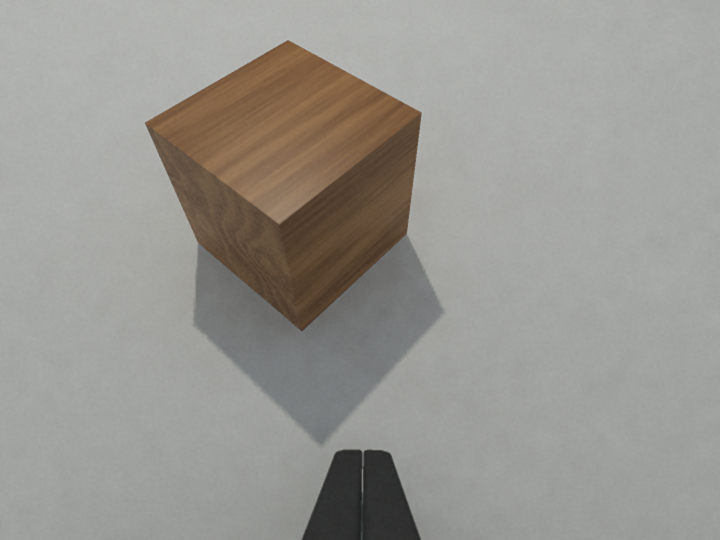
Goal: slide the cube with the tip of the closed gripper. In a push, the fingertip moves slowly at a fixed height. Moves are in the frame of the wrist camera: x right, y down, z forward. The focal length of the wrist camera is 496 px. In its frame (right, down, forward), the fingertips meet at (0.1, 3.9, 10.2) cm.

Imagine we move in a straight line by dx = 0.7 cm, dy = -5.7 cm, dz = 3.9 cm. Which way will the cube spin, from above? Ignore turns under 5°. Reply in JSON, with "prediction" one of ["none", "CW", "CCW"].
{"prediction": "CCW"}
